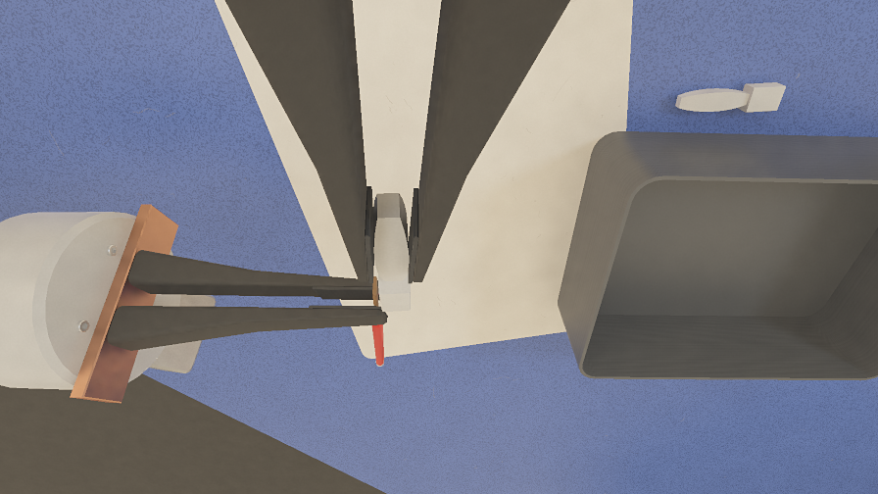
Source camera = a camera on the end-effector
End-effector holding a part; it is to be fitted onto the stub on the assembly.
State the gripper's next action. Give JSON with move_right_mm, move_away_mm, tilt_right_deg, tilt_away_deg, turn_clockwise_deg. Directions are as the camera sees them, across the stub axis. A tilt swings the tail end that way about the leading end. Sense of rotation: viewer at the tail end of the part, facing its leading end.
{"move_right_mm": -8.0, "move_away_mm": 3.1, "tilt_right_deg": 3, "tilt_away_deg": 1, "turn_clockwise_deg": 3}

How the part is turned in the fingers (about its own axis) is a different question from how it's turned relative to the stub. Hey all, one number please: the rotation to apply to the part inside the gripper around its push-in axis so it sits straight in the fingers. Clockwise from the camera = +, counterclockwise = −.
3°
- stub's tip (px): (374,284)
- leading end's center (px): (395,291)
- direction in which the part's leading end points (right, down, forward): [-0.07, 0.41, 0.91]
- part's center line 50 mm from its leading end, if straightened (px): (398,232)
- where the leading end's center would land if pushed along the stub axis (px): (395,291)
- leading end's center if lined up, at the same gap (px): (374,284)
